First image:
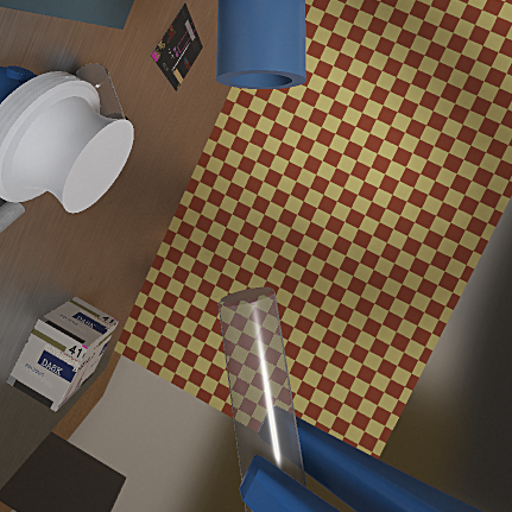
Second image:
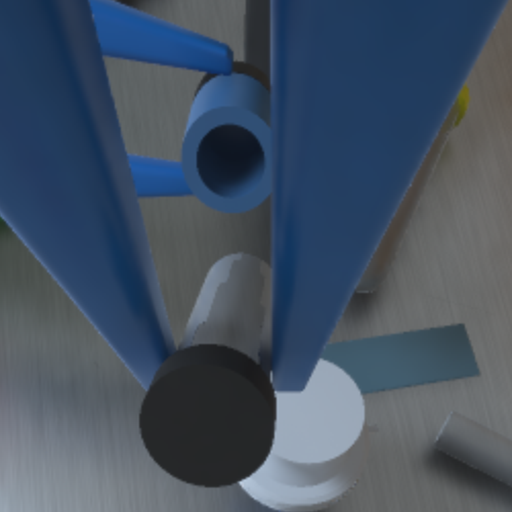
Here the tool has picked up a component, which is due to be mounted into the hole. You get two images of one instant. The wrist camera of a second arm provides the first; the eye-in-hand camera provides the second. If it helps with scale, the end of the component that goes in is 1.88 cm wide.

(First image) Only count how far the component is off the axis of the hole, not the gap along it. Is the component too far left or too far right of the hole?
left
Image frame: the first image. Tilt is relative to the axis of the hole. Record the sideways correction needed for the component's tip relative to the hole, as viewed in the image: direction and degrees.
Right, 10°
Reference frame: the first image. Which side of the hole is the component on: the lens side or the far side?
the far side
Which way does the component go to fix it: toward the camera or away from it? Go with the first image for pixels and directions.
Toward the camera, 6.7 mm.
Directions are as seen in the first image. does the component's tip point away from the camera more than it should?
yes
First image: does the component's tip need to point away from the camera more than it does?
no
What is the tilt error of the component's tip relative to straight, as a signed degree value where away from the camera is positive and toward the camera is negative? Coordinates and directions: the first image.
+5°
